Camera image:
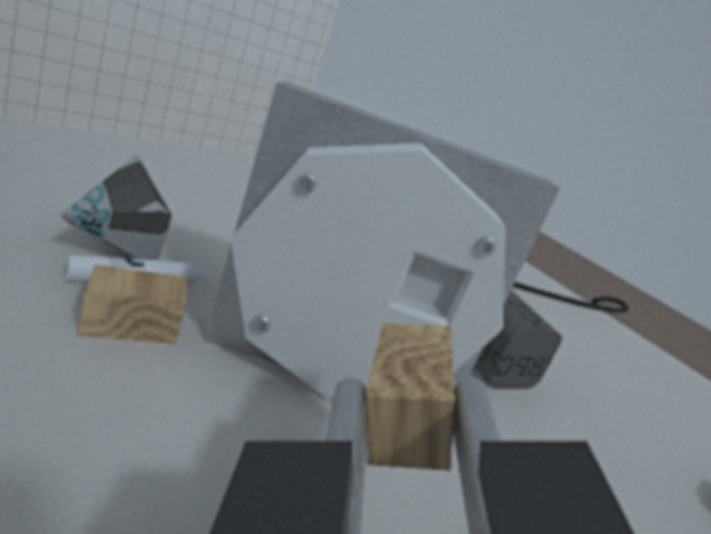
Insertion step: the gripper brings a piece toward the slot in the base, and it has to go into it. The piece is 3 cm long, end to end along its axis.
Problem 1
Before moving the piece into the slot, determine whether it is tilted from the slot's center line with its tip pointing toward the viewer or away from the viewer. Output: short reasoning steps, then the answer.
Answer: Tip at [415, 354]
30 mm back along its center line: [409, 432]
If it were straight, that would be at [421, 436]
The difference has a component of 4.3 px toward the viewer
At about 4.02 px/mm, that's 4.3 / 4.02 = 1.1 mm
Its back end leans asin(1.1 / 30) = 2° that way, so its tip points away from the viewer
Answer: Away
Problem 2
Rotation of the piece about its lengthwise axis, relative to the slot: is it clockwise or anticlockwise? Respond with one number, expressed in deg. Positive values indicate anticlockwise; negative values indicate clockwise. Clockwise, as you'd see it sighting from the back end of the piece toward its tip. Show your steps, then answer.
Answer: Across its tip, its midline runs from [382, 352] to [449, 355]
Matched to the slot, that would run from [384, 342] to [447, 365]
So it's rolled about 20° anticlockwise
Answer: 20
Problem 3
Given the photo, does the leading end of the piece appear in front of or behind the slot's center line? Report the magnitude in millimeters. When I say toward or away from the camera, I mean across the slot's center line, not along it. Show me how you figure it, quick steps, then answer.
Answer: Tip at [415, 354], slot at [431, 289]
Gap along the axis ≈ 35.8 mm
Pushed straight in, it lands at [411, 292]
Its miss has a component of 0.9 px away from the viewer
Scale that way ≈ 2.78 px/mm
Offset = 0.9 / 2.78 = 0.3 mm
Answer: 0.3 mm behind
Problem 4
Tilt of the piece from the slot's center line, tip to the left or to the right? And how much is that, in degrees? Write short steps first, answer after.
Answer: Tip at [415, 354]
30 mm back along its center line: [409, 432]
If it were straight, that would be at [421, 436]
The difference has a component of 11.9 px to the left
At about 4.92 px/mm, that's 11.9 / 4.92 = 2.4 mm
Its back end leans asin(2.4 / 30) = 5° that way, so its tip points to the right
Answer: 5° right
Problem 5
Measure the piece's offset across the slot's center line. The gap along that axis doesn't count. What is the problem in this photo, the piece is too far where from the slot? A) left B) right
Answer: A
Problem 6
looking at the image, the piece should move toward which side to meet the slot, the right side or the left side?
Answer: the right side
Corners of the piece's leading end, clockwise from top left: [382, 322], [451, 325], [448, 385], [382, 381]
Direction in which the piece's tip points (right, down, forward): [0.09, -0.30, 0.95]
